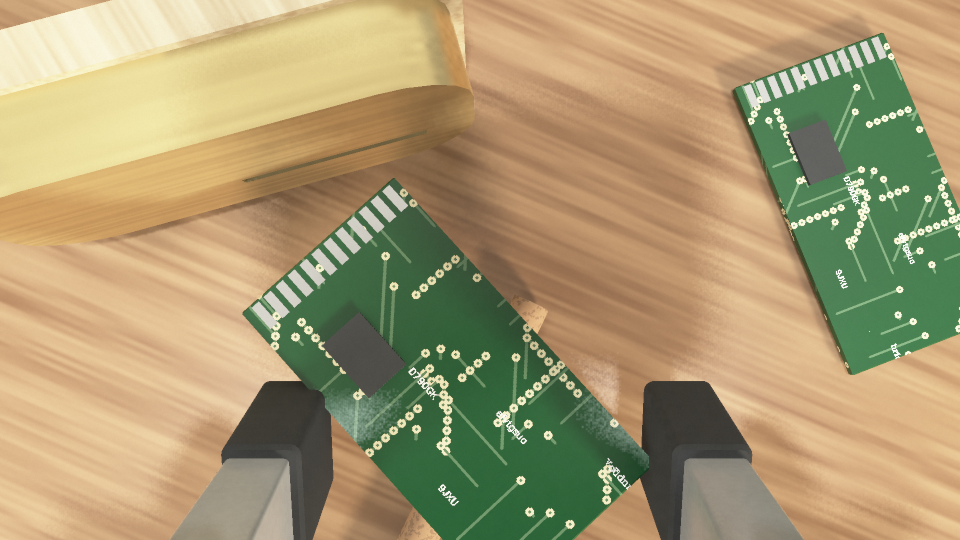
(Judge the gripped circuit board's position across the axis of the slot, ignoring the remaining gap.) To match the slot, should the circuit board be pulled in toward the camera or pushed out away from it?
Pushed out

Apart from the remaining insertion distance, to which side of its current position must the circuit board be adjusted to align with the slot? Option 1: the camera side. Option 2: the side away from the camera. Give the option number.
2

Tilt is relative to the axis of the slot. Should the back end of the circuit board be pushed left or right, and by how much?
Left, 26°

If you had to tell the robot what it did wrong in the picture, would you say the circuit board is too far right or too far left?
I'd say it's too far left.

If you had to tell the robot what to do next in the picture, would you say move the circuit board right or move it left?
I'd say move it right.

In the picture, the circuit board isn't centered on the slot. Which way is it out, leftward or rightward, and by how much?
Leftward, 5.1 mm
